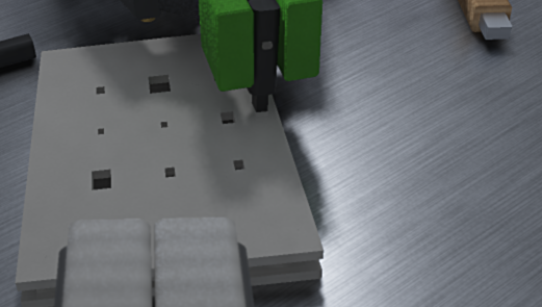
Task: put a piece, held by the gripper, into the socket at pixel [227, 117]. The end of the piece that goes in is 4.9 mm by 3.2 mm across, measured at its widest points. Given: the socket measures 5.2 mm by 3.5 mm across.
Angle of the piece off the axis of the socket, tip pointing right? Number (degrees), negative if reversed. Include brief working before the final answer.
Tip at (259, 107)
20 mm back along its center line: (262, 40)
If it were straight, that would be at (259, 42)
The difference has a component of 3.8 px right
At about 4.0 px/mm, that's 3.8 / 4.0 = 1.0 mm
Its upper end leans asin(1.0 / 20) = 3° that way, so its tip points left
Final answer: -3

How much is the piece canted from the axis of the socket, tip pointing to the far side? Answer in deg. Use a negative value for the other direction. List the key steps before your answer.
If it were straight, the piece would be seen about 55° from end-on
It's seen about 59° from end-on
Its upper end leans 59 - 55 = 4° to the far side, so its tip points to the near side
Final answer: -4

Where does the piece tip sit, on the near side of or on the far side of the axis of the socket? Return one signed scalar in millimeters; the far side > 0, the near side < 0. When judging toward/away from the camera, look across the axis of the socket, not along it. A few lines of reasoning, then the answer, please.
Tip at (259, 107), socket at (227, 117)
Gap along the axis ≈ 0.4 mm
Pushed straight in, it lands at (259, 108)
Its miss has a component of 8.2 px to the far side
Scale that way ≈ 2.19 px/mm
Offset = 8.2 / 2.19 = 3.7 mm
Final answer: 3.7

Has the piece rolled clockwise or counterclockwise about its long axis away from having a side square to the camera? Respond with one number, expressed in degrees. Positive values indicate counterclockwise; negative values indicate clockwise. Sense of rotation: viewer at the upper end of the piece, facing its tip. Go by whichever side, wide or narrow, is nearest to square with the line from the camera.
16

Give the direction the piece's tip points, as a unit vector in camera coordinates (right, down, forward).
[0.04, 0.84, 0.54]

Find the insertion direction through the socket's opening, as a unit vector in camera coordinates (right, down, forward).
[0.09, 0.80, 0.60]
